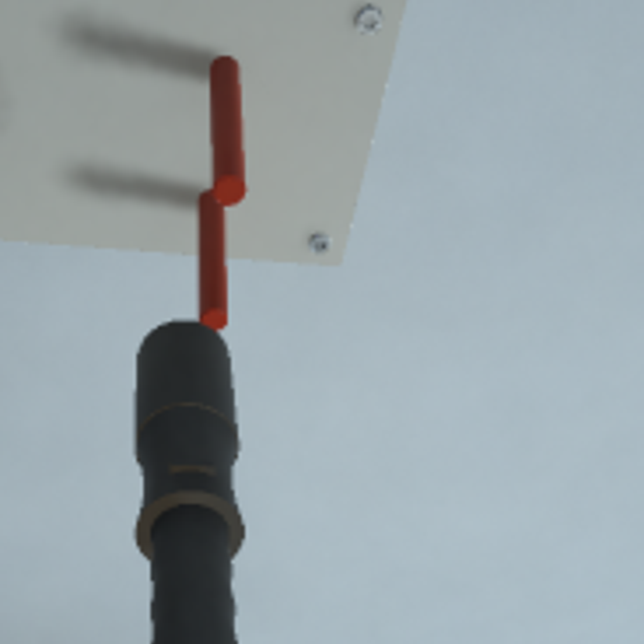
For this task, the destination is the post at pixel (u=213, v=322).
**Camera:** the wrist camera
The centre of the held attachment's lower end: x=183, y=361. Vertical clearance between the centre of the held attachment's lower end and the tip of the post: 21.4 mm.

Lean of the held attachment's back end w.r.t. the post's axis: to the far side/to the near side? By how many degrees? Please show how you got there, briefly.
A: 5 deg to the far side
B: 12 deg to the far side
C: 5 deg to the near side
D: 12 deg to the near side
If it were straight, the held attachment would be seen about 43° from end-on
It's seen about 31° from end-on
Its back end leans 43 - 31 = 12° to the near side, so its leading end points to the far side
Final answer: D

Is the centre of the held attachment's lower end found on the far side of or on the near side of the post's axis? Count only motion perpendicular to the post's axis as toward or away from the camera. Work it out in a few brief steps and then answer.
Leading end at x=183, y=361, post at x=213, y=322
Gap along the axis ≈ 21.4 mm
Pushed straight on, it lands at x=184, y=267
Its miss has a component of 54.2 px to the near side
Scale that way ≈ 5.0 px/mm
Offset = 54.2 / 5.0 = 10.8 mm
Final answer: Near side

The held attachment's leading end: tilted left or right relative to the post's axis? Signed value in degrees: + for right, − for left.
-2

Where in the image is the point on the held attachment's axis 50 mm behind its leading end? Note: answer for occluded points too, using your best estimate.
x=192, y=602

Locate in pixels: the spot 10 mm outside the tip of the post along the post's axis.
x=214, y=363
